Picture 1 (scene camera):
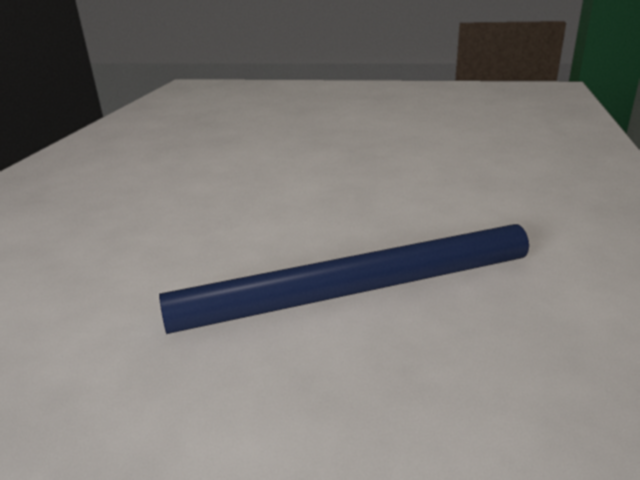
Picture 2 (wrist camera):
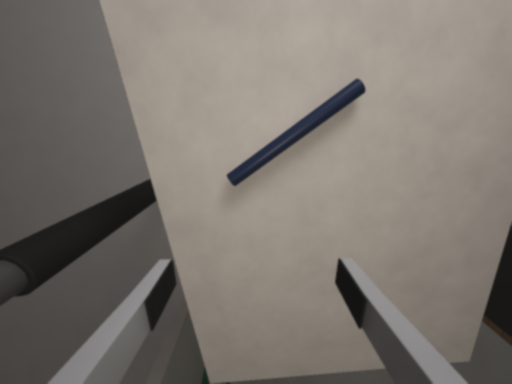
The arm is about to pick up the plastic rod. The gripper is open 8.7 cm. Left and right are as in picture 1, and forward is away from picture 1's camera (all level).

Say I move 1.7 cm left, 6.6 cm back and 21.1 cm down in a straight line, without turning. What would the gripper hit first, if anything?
The plastic rod
